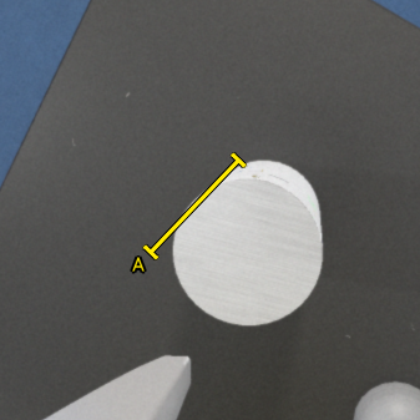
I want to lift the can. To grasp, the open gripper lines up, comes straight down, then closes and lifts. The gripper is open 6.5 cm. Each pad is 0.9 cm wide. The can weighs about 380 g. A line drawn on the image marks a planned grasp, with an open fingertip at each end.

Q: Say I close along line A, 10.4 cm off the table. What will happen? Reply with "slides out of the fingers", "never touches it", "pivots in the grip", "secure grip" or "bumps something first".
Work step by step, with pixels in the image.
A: Open fingertips: (150, 252) and (238, 160)
Way in: clear.
The fingers overlap it by 0.6 cm from their tips.
They meet a corner or a slope.
That's too steep for friction to hold.
Answer: slides out of the fingers
